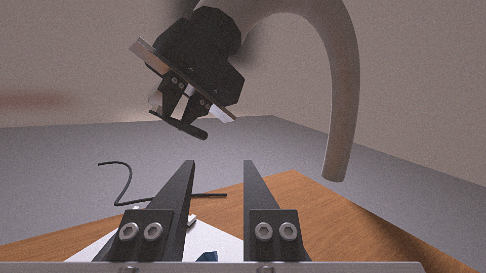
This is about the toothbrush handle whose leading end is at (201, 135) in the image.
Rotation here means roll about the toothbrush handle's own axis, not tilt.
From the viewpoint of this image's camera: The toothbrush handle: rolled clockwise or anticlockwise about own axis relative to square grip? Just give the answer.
Anticlockwise

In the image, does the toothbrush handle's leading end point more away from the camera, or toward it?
Toward

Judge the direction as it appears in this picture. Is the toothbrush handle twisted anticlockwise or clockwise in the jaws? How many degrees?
8 degrees anticlockwise

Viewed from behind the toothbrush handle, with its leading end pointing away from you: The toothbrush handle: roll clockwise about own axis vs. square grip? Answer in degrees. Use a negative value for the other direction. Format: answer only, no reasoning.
8
